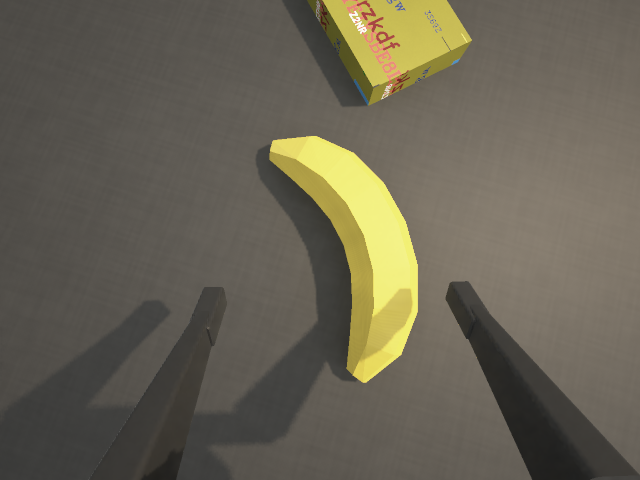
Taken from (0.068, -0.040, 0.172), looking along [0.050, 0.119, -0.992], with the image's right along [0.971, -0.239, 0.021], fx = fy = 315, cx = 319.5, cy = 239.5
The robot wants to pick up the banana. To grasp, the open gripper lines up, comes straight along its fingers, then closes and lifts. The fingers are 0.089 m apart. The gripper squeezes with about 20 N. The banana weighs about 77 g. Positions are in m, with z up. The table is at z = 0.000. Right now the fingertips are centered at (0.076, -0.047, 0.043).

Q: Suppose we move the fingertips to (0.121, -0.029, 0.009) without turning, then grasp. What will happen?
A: It's held firmly, and lifts cleanly.

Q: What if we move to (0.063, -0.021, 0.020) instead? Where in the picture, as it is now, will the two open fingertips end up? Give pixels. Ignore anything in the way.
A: (202, 246) and (386, 242)
